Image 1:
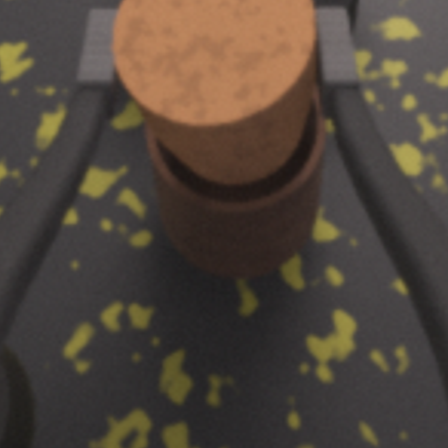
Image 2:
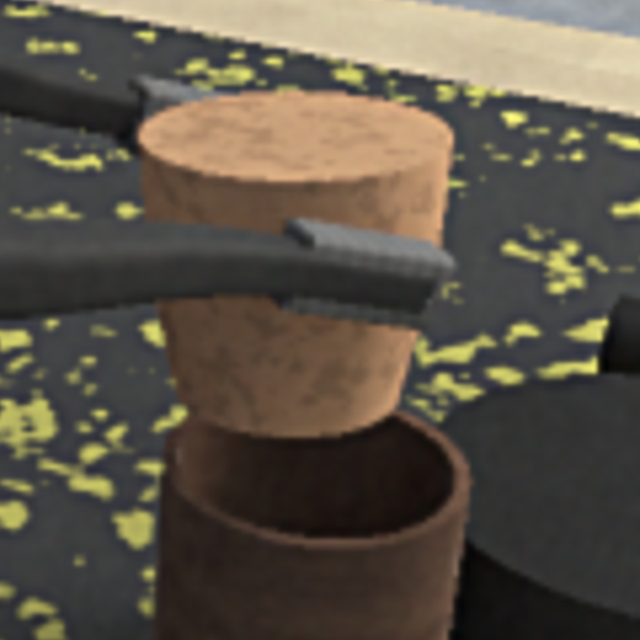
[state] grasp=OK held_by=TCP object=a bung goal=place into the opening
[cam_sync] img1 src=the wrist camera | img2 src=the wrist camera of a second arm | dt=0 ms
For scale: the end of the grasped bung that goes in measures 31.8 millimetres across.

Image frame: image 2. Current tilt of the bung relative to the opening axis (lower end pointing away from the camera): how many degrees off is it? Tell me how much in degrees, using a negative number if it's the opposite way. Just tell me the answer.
-5
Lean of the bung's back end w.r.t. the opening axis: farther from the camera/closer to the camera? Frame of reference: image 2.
farther
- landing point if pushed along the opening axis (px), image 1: (238, 143)
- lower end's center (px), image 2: (285, 390)
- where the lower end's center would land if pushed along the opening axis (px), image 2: (277, 471)
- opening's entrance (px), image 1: (235, 119)
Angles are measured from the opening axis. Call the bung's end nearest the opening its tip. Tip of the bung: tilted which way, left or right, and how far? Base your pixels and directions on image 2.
3° to the right
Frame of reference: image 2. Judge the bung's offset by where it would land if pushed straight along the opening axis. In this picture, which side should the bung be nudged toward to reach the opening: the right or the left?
It should be nudged toward the right.
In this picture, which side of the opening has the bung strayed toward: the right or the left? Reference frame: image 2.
It has strayed toward the left.
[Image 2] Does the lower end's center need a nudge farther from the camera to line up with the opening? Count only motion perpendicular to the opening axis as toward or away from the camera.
yes
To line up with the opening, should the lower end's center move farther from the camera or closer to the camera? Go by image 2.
farther
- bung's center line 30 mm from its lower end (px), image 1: (214, 29)
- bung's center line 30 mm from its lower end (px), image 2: (293, 141)
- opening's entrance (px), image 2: (314, 463)
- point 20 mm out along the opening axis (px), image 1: (233, 66)
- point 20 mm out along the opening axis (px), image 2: (330, 313)
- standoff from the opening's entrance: 11.0 mm
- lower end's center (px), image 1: (236, 116)
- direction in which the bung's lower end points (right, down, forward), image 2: [0.05, 0.92, 0.38]
